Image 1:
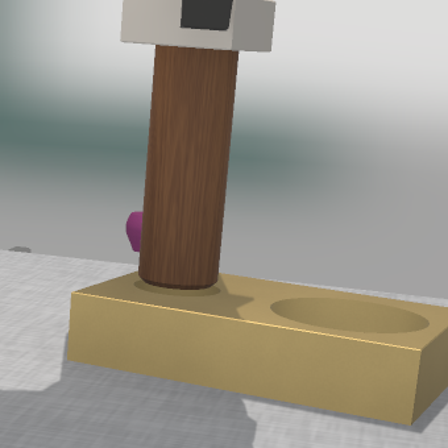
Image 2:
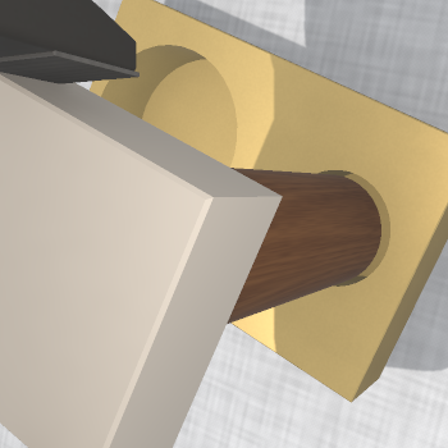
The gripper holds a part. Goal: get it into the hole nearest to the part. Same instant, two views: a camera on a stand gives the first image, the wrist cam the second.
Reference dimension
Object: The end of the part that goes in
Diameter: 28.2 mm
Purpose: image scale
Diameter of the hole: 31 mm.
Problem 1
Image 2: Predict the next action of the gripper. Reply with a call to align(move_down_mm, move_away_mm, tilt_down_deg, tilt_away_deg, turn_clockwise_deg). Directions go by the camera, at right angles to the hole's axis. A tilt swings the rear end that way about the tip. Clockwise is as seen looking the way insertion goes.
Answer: align(0.0, 0.0, 0, 0, 0)
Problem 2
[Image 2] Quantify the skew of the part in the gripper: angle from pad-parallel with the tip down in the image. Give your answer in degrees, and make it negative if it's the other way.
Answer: 0
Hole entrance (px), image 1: (177,287)
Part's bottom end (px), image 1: (177,282)
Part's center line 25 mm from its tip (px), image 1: (183,212)
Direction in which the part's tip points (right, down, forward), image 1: [-0.07, 0.96, 0.26]
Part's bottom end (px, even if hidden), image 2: (332,228)
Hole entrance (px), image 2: (334,228)
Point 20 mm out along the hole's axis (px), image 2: (302,232)
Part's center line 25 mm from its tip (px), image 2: (290,234)
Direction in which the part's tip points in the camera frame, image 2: [0.40, 0.00, 0.92]
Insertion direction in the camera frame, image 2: [0.40, 0.00, 0.92]
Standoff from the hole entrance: 1.6 mm
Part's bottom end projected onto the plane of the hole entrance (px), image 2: (334,228)
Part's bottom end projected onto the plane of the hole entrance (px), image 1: (177,287)
